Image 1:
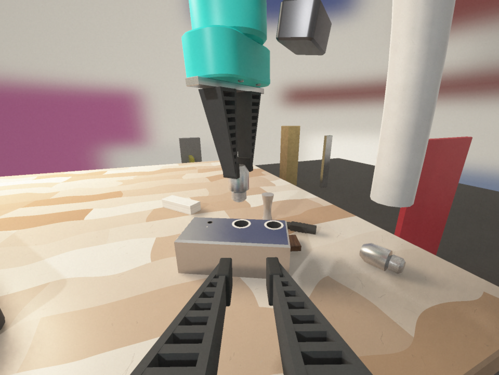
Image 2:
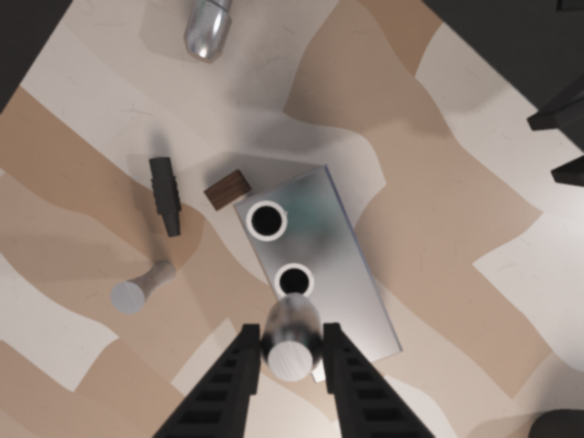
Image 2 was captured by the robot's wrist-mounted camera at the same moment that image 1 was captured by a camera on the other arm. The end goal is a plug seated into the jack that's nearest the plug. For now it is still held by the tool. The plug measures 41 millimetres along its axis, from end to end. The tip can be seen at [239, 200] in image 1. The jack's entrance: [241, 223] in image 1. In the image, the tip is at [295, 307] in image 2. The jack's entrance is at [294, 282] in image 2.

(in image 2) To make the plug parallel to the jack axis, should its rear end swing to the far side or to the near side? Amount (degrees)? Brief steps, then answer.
If it were straight, the plug would be seen about 25° from end-on
It's seen about 26° from end-on
Its rear end leans 26 - 25 = 1° to the far side, so its tip points to the near side
=> near side, 1°

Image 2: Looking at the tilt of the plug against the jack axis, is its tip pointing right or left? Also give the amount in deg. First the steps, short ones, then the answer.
Tip at [295, 307]
30 mm back along its center line: [291, 343]
If it were straight, that would be at [293, 342]
The difference has a component of 1.4 px left
At about 2.61 px/mm, that's 1.4 / 2.61 = 0.5 mm
Its rear end leans asin(0.5 / 30) = 1° that way, so its tip points right
=> right, 1°

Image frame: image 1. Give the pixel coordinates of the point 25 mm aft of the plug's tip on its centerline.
[238, 179]

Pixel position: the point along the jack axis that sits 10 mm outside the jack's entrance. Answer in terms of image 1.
[241, 216]

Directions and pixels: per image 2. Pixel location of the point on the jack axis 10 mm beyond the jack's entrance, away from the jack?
[293, 289]

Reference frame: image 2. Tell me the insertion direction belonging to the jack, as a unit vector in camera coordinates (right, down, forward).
[0.04, -0.15, 0.99]

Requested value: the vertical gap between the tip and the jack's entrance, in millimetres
30.1 mm

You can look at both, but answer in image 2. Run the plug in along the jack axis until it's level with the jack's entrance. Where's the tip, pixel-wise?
[296, 284]

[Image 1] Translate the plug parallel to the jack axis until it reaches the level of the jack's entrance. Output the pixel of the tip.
[239, 223]

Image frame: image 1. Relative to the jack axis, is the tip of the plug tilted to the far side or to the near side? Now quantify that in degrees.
near side, 1°
